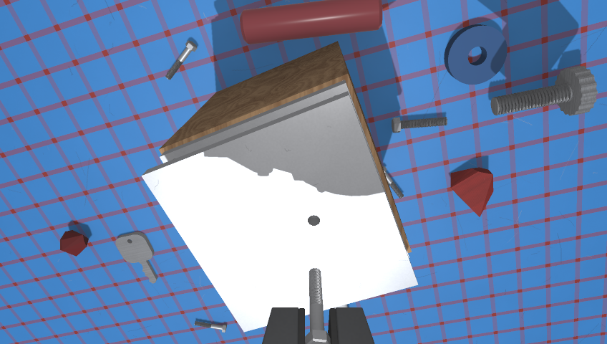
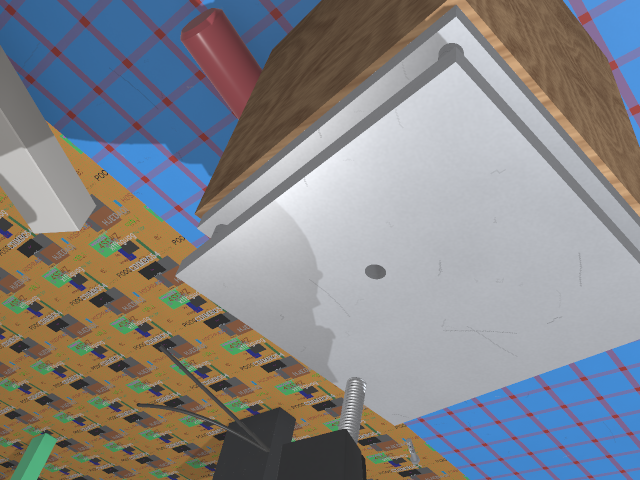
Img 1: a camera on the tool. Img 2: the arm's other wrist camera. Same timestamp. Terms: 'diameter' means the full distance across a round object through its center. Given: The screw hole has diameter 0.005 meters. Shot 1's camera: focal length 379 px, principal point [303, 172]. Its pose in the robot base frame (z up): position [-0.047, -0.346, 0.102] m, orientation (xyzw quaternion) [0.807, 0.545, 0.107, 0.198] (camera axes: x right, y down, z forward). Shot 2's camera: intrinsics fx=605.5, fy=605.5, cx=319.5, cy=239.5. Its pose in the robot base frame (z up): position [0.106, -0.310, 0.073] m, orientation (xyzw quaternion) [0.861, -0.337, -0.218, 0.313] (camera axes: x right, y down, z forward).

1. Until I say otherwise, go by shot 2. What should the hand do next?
Swing the held bolt's back end 2 degrees further from the camera, pivoting on its tip. Move the held bolt 0.7 mm to the right and 0.6 mm further from the camera. Then guide it straight in.

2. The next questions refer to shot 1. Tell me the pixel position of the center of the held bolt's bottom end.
[314, 272]

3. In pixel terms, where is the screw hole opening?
[313, 220]

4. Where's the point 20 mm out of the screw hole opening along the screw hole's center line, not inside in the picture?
[312, 252]

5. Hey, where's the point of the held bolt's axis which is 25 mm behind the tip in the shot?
[317, 336]

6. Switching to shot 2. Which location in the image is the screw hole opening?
[375, 271]

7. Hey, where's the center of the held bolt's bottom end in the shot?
[356, 382]

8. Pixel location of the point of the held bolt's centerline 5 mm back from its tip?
[353, 404]

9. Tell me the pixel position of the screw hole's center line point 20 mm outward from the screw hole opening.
[366, 341]

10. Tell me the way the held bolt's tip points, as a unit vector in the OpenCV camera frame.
[0.18, -0.66, 0.73]

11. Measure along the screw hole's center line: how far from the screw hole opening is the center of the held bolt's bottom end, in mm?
30.7 mm

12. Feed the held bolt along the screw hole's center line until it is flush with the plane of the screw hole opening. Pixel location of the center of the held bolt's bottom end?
[372, 269]

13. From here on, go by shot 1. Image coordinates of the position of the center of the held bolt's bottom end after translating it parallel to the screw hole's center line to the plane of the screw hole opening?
[316, 219]

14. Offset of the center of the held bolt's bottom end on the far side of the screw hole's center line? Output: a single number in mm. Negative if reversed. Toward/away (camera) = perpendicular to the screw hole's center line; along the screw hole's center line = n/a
-0.4
